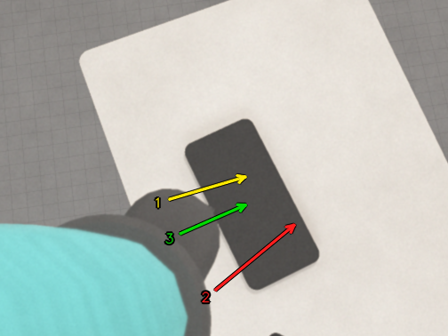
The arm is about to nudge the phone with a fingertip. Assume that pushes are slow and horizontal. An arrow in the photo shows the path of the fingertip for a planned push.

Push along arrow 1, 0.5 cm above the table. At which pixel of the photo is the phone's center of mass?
(250, 202)

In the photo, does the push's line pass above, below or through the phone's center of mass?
Above it

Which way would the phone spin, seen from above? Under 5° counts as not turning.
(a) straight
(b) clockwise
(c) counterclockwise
b
